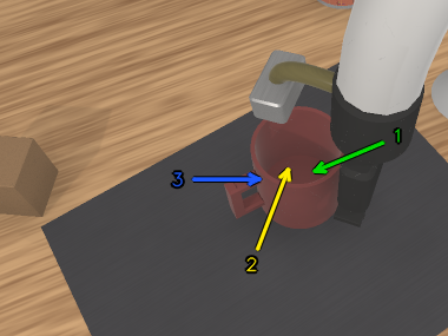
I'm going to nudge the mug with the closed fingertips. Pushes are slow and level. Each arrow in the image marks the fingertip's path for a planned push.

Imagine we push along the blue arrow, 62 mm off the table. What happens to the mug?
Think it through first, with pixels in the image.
The push goes from (193, 179) to (259, 179).
In the image, it goes mostly right.
The center of mass is at (293, 175). Projected to the push's height, it's at (292, 159).
The push's line passes below the center of mass.
Pushing right, below the center of mass, turns it counterclockwise.
Answer: It slides, and turns counterclockwise by about 15° (seen from above).
